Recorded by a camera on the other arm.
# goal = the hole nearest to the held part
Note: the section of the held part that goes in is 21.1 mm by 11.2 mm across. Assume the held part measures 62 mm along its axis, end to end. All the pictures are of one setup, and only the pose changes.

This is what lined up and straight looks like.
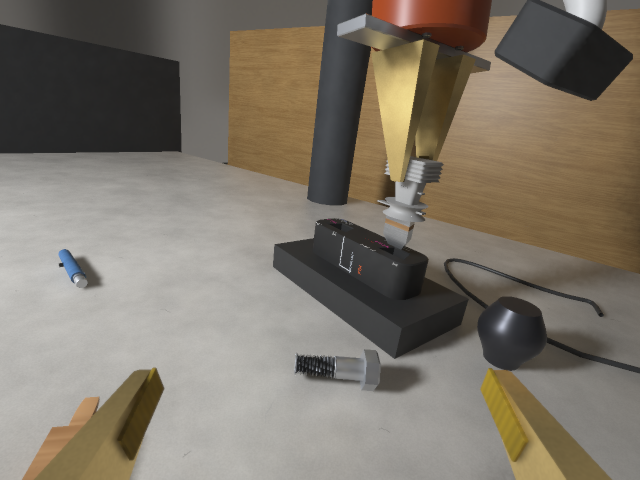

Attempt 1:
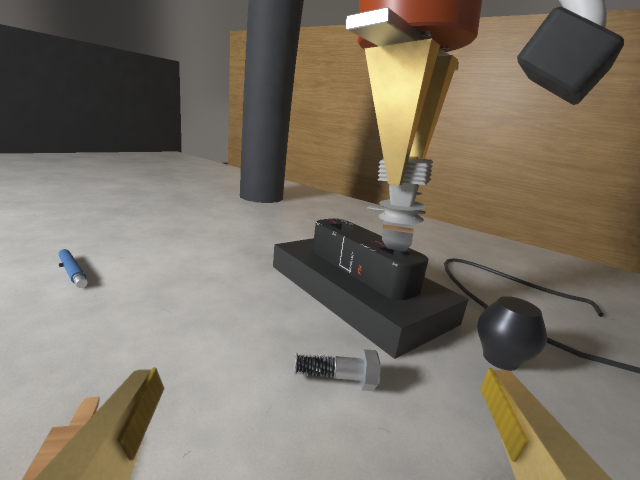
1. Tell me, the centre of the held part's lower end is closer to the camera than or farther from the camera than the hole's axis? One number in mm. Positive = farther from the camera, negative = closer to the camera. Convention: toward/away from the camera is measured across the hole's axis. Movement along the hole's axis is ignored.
-3.1
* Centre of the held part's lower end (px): (397, 248)
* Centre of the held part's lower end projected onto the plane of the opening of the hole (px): (396, 253)

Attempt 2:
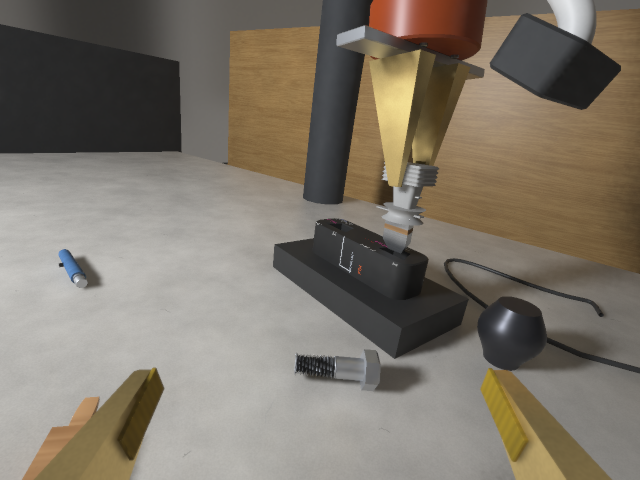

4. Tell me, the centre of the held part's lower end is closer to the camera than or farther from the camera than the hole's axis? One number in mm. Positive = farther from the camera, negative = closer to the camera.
2.2
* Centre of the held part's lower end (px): (397, 250)
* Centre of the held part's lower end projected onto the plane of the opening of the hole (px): (397, 250)

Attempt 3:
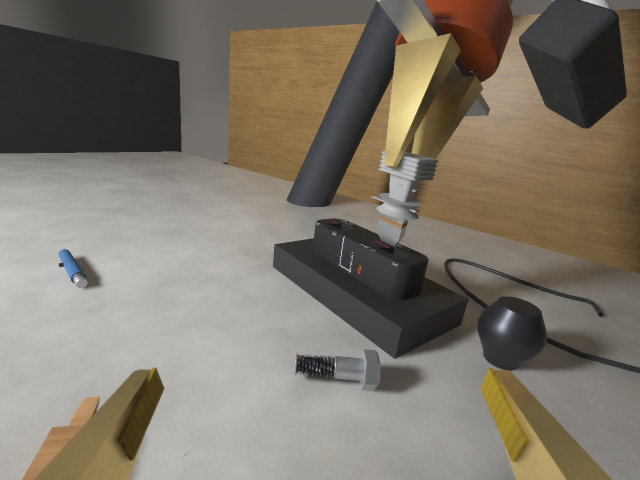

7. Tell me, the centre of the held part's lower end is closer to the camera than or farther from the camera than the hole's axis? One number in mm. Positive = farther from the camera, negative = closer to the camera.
-2.2
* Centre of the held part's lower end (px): (390, 242)
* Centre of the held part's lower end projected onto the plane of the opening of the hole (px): (388, 251)

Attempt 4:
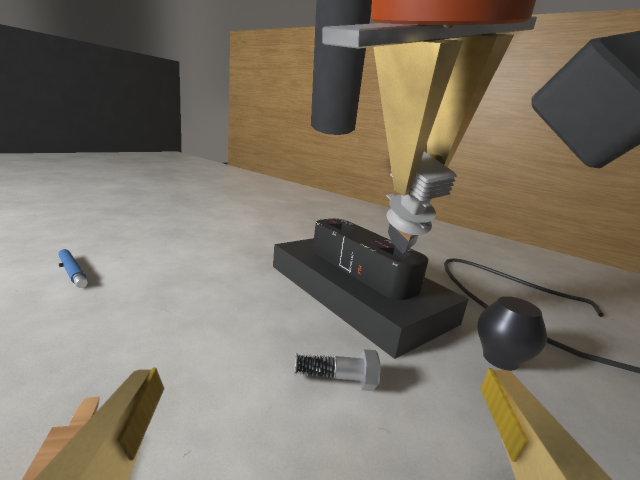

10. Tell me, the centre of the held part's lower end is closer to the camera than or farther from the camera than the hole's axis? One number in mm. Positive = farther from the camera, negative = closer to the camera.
-14.1
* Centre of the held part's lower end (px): (401, 247)
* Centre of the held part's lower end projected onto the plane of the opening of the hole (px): (398, 259)

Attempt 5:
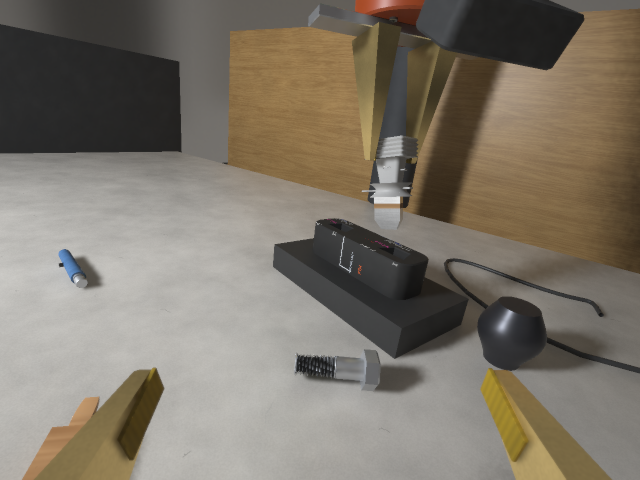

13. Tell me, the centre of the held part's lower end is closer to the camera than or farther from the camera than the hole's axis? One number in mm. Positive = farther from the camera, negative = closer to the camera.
1.3
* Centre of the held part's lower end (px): (391, 229)
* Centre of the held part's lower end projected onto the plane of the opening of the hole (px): (387, 249)

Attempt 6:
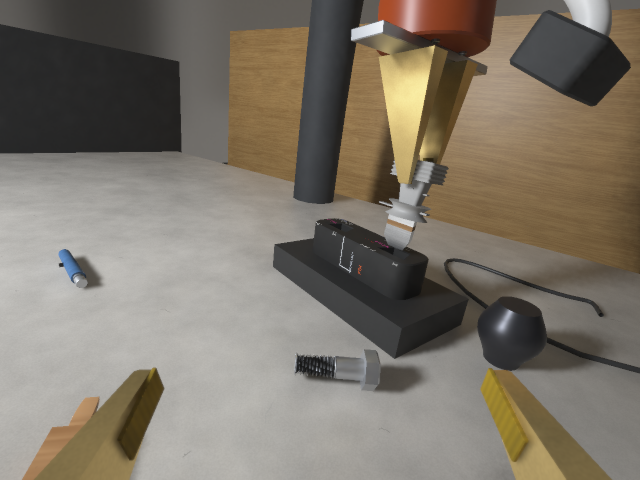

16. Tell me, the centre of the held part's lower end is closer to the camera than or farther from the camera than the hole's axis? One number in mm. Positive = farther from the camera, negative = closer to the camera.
0.3
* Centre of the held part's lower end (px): (397, 247)
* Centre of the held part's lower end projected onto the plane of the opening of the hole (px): (396, 251)

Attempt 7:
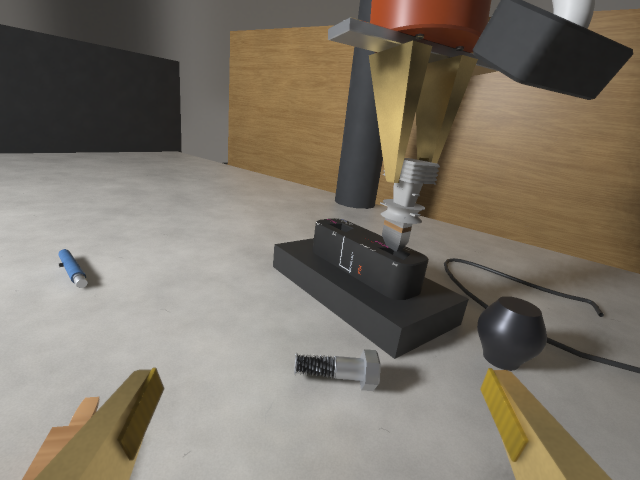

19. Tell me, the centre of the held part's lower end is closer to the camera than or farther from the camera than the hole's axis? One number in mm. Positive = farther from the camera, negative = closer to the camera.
-3.7
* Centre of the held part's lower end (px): (394, 248)
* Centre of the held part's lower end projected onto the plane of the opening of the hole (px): (394, 253)
